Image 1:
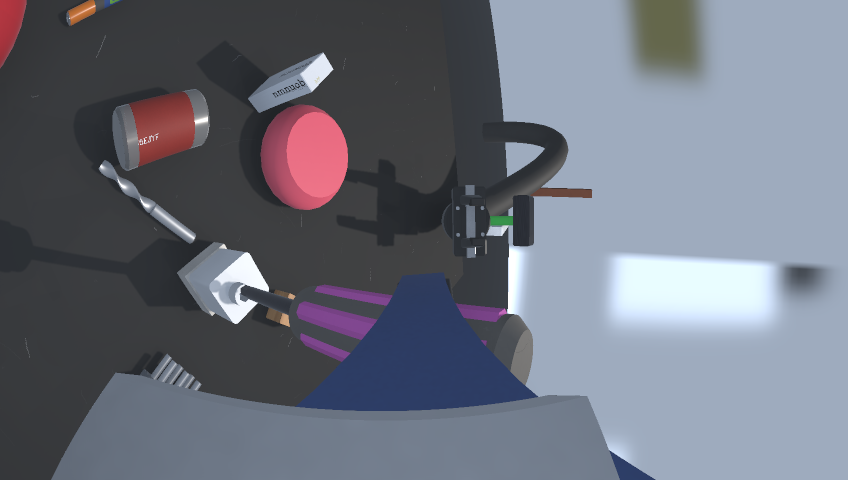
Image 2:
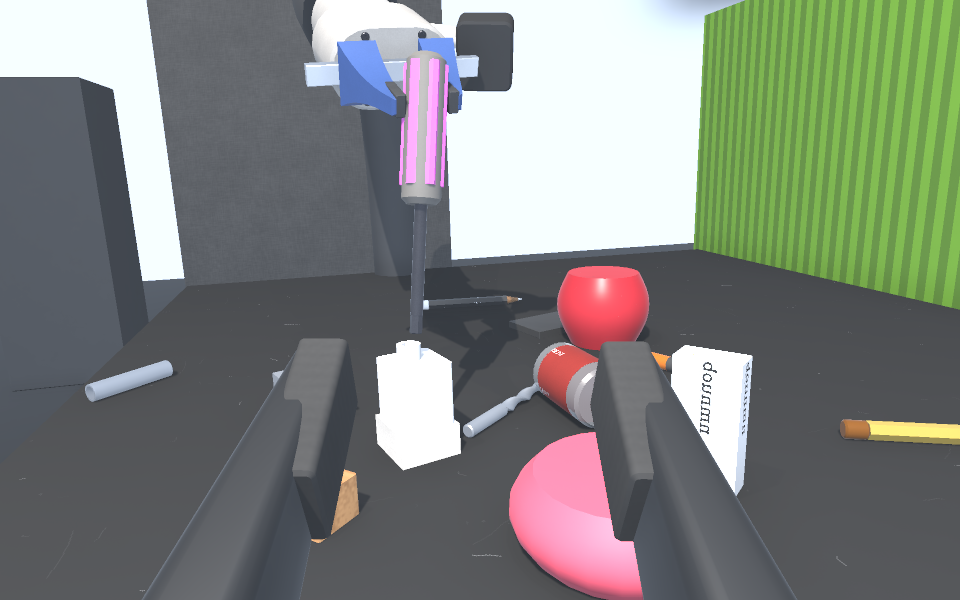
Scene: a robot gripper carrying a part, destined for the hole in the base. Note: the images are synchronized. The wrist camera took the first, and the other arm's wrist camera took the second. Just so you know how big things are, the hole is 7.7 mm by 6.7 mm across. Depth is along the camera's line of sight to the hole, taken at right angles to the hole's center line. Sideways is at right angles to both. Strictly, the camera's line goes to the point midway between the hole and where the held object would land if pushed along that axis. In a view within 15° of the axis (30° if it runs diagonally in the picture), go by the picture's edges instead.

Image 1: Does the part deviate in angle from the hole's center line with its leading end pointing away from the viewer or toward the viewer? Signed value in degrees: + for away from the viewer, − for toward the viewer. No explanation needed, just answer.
11
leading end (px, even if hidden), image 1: (245, 290)
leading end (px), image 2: (415, 333)
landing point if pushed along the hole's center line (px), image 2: (416, 342)
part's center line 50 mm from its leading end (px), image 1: (285, 305)
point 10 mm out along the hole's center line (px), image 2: (407, 326)

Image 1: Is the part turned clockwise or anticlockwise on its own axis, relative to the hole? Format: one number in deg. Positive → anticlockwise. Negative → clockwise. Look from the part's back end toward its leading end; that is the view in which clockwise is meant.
-7
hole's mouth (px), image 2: (408, 344)
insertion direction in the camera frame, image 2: [0.03, 0.97, 0.22]
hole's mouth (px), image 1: (244, 295)
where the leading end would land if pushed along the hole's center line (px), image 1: (240, 289)

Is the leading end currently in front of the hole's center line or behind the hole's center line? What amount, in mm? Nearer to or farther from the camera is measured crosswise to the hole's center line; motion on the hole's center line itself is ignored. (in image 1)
in front, 3.8 mm

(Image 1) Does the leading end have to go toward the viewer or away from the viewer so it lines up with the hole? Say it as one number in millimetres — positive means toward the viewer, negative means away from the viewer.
-3.8
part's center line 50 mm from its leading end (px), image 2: (419, 240)
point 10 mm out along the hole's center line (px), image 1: (253, 298)

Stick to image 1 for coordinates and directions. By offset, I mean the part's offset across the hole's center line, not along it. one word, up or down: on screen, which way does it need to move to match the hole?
down
